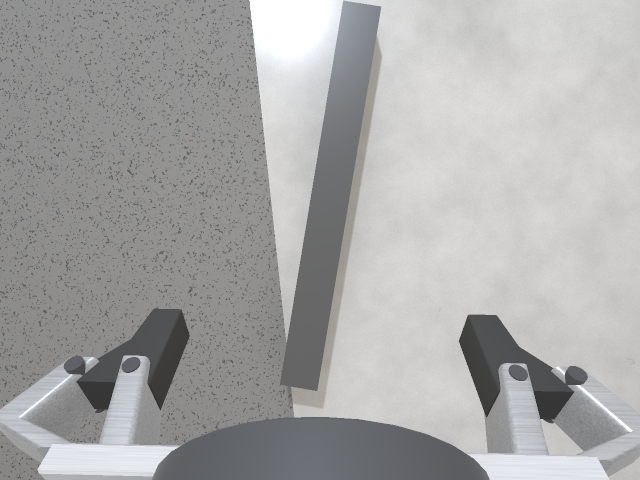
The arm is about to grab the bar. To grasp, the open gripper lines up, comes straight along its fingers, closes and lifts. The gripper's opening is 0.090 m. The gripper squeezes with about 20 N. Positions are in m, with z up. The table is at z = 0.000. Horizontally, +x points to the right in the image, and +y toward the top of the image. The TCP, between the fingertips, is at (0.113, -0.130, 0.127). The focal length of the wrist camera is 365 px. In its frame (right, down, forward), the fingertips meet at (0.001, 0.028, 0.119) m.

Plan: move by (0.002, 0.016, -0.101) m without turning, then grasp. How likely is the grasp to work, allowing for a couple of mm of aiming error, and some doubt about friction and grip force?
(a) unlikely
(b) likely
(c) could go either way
b

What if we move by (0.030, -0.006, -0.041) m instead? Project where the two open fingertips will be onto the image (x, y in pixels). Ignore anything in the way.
(290, 314) and (498, 317)

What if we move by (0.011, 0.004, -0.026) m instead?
(237, 298) and (465, 302)
